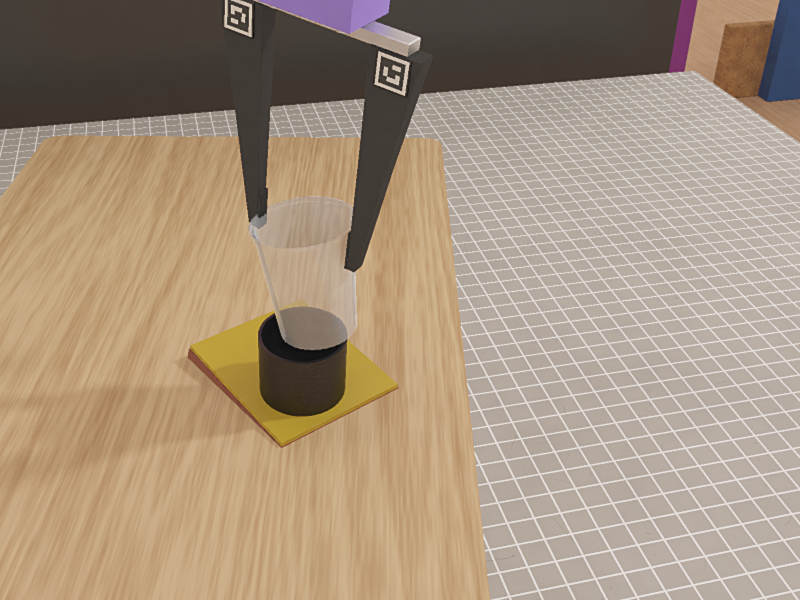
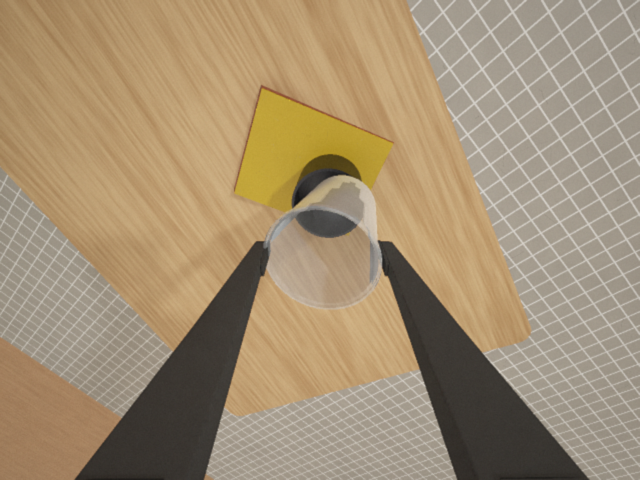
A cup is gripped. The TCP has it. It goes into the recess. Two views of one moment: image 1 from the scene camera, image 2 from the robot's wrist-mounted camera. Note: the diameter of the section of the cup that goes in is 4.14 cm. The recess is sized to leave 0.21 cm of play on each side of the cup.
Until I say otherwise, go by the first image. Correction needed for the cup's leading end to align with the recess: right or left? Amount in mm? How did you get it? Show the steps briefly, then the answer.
Tip at [318, 326], recess at [302, 334]
Gap along the axis ≈ 8.0 mm
Pushed straight in, it lands at [318, 338]
Its miss has a component of 15.9 px right
Scale that way ≈ 1.83 px/mm
Offset = 15.9 / 1.83 = 8.7 mm
Final answer: 8.7 mm left

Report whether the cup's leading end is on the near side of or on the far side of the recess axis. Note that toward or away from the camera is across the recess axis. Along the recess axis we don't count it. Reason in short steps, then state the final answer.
The first image: tip at [318, 326], recess at [302, 334]
The second image: tip at [342, 207], recess at [328, 205]
Let g be the gap along the axis, d the offset away from the first image's camera, and s the offset to the right in the first image
s ≈ 8.7 mm
In the first image it looks 3.8 mm out along the axis: 0.77 g + 0.64 d - 0.01 s = 3.8
In the second image it looks 0.6 mm out along the axis: 0.37 g - 0.73 d - 0.57 s = 0.6
Solving: g = 8.0 mm, d = -3.6 mm
Final answer: Near side

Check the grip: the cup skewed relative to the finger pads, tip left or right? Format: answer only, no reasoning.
Right

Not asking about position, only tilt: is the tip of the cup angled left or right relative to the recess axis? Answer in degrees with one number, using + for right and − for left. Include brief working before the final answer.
Tip at [318, 326]
50 mm back along its center line: [306, 247]
If it were straight, that would be at [320, 250]
The difference has a component of 13.6 px left
At about 1.97 px/mm, that's 13.6 / 1.97 = 6.9 mm
Its back end leans asin(6.9 / 50) = 8° that way, so its tip points right
Final answer: +8

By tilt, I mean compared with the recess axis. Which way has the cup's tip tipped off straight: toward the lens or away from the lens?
Toward the lens, by 5°.

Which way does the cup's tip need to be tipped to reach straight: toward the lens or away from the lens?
Away from the lens, by 5°.
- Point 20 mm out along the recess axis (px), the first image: [303, 305]
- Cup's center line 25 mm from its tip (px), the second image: [335, 224]
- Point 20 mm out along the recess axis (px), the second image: [327, 217]
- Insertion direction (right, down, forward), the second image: [0.06, -0.47, 0.88]
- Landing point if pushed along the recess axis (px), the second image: [342, 202]

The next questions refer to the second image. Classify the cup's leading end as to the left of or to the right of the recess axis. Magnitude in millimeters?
9.2 mm right

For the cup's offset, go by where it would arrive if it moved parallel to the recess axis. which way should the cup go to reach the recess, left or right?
left
